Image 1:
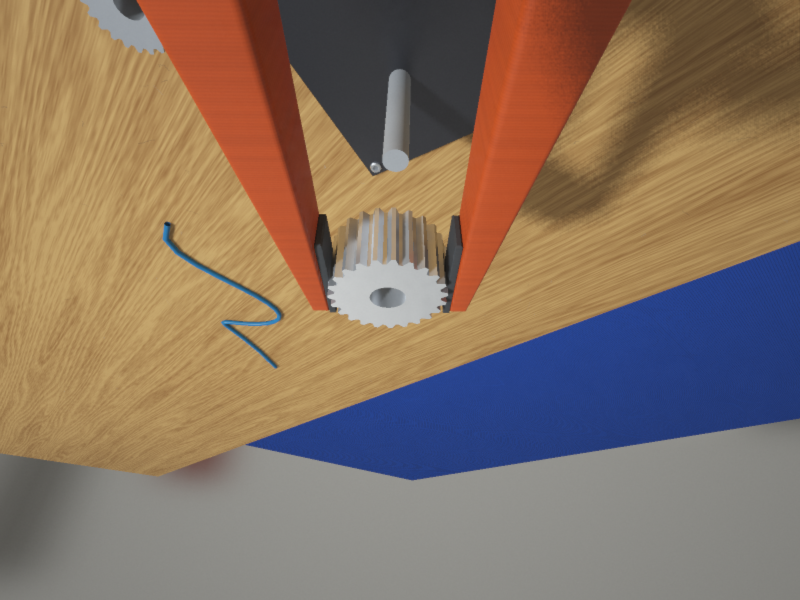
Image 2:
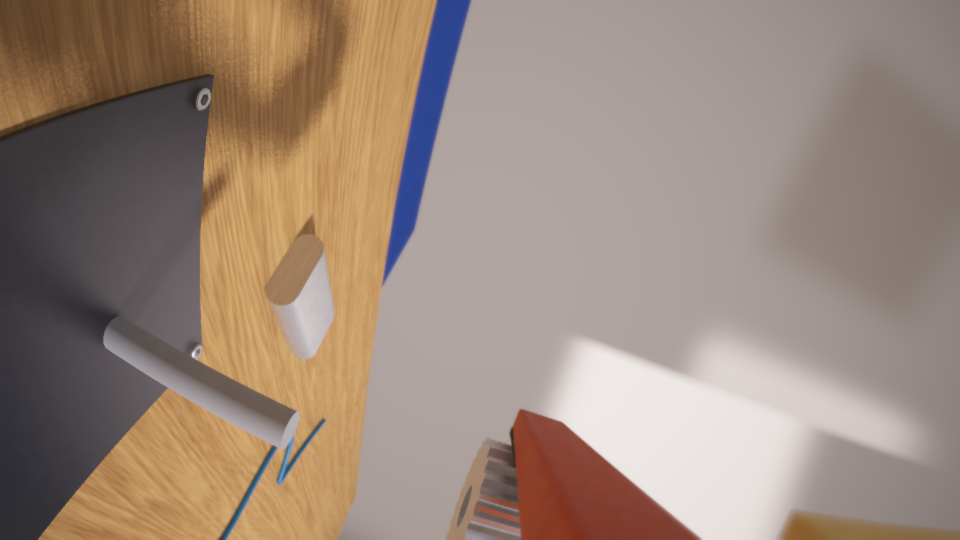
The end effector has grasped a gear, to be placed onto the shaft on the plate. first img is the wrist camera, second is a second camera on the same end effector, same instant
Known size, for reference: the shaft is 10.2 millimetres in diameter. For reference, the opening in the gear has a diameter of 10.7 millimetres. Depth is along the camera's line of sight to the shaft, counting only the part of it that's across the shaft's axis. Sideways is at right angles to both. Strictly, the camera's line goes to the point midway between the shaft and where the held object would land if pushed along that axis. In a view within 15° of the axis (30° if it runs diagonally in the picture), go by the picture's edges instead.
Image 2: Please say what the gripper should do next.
Shift the gear 1.0 mm up in the image and 0.7 mm away from the camera. Then guide it straight on.
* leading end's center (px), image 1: (388, 248)
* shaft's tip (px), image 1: (395, 160)
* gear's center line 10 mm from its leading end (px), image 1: (388, 273)
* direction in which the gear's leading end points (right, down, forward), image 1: [0.00, -0.83, 0.55]
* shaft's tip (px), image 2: (290, 430)
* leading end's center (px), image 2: (464, 506)
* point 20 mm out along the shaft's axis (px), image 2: (366, 464)
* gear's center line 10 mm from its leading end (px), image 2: (504, 518)
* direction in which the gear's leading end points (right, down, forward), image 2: [-0.94, -0.34, 0.00]
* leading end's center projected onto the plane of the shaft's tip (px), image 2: (288, 434)
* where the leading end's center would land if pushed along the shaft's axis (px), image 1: (393, 158)
